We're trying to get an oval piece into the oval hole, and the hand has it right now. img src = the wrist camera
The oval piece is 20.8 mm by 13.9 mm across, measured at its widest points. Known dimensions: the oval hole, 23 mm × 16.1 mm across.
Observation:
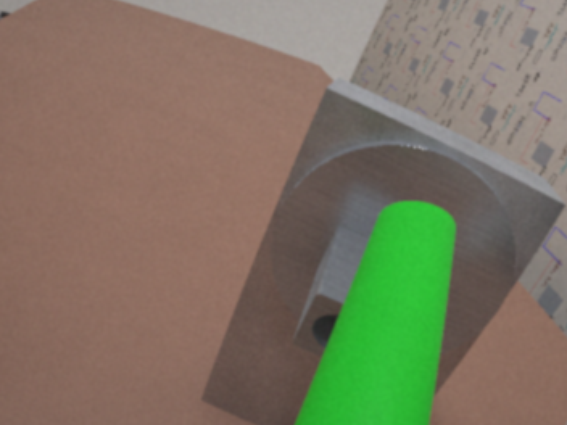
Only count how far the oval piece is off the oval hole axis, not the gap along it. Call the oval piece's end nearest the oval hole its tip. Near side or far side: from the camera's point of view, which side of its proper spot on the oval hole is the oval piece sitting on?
Near side
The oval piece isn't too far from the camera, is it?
No, it isn't.
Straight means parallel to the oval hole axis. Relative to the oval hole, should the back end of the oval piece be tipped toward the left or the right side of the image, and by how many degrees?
Toward the right side, 7 degrees
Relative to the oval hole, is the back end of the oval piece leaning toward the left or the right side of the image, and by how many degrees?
Toward the left side, 7 degrees
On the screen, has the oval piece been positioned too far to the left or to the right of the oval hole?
It has been positioned too far to the right.
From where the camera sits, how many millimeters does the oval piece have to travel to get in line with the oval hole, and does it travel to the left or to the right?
16.2 mm, to the left
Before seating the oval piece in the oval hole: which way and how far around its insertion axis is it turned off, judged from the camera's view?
counterclockwise 23°
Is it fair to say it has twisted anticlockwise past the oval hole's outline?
Yes
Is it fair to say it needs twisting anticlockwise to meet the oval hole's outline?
No
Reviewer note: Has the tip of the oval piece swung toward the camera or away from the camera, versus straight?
The tip has swung 8° toward the camera.
